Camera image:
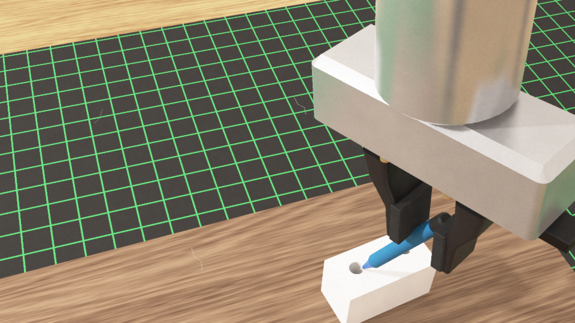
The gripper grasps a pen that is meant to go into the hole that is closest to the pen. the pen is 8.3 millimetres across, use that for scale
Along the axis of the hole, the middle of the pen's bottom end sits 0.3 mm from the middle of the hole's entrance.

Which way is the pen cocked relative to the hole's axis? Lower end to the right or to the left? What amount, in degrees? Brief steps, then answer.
Lower end at (360,269)
50 mm back along its center line: (401,245)
If it were straight, that would be at (370,215)
The difference has a component of 35.7 px to the right
At about 1.93 px/mm, that's 35.7 / 1.93 = 18.5 mm
Its upper end leans asin(18.5 / 50) = 22° that way, so its lower end points to the left
Answer: 22° left

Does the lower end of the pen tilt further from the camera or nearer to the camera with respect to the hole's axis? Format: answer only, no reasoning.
Further
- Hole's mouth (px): (356,268)
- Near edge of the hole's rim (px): (355,274)
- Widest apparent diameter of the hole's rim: 15 px
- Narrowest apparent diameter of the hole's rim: 12 px
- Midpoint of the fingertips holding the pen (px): (429,241)
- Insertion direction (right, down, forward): [-0.03, 0.68, 0.73]
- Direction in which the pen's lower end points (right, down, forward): [-0.34, 0.37, 0.86]
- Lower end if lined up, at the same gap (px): (356,267)
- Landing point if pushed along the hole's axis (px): (360,269)
